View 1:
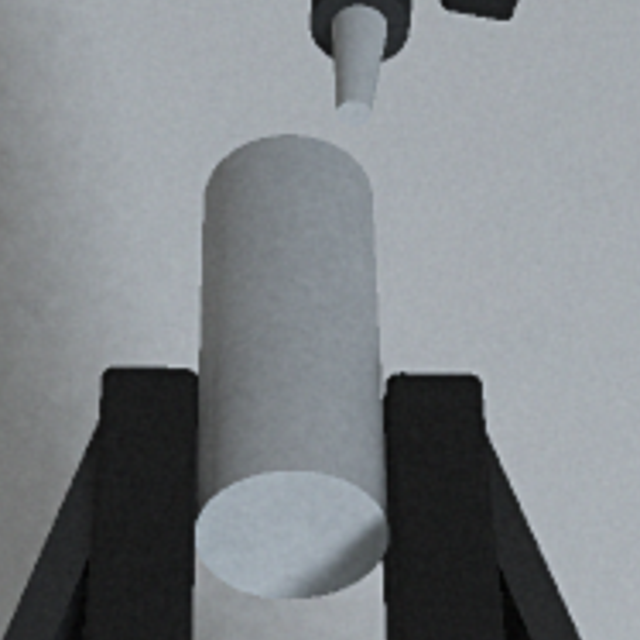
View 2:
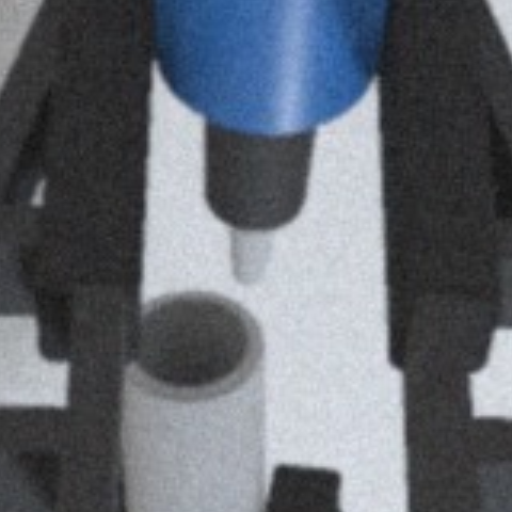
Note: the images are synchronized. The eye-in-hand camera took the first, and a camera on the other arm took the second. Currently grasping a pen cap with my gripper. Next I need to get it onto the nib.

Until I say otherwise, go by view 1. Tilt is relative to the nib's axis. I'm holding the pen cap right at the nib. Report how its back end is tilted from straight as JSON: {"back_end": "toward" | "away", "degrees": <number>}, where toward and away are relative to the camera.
{"back_end": "toward", "degrees": 5}

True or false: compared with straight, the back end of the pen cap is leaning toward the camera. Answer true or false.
true

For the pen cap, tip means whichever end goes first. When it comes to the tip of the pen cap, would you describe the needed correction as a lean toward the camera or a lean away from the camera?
Toward

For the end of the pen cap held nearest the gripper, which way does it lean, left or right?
right

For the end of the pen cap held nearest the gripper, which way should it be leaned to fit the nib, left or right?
left

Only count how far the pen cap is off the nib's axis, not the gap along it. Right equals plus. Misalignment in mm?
-4.0 mm
